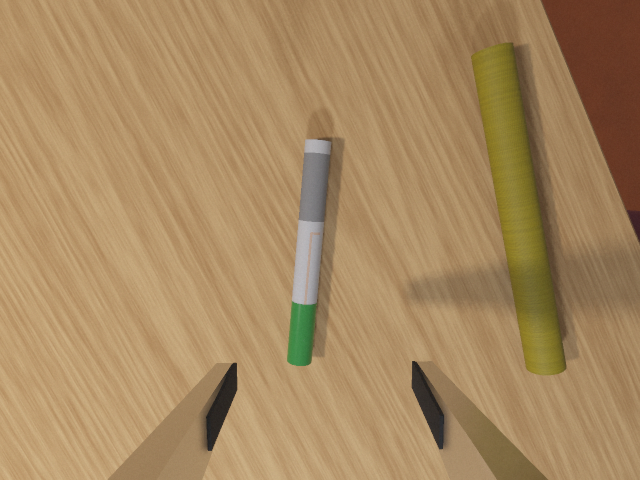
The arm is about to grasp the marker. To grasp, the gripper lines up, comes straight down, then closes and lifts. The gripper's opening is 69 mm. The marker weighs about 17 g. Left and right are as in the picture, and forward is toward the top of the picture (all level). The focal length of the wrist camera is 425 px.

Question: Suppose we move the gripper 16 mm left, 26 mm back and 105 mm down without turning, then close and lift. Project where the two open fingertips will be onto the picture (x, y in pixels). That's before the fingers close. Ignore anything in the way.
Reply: [245, 341] and [351, 340]

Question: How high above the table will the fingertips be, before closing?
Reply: 6 mm

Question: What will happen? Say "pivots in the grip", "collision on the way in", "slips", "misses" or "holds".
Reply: holds

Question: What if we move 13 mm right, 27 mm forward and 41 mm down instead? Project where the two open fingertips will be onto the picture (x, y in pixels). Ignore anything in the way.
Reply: [278, 284] and [421, 283]

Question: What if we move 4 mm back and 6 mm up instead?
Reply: [234, 392] and [414, 391]

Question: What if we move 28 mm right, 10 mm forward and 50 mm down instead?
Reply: [311, 313] and [447, 312]

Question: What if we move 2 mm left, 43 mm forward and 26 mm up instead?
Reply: [212, 284] and [427, 282]

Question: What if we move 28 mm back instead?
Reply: [239, 441] and [409, 440]

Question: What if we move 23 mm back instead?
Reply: [238, 430] and [410, 429]

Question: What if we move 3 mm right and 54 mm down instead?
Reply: [264, 330] and [396, 328]
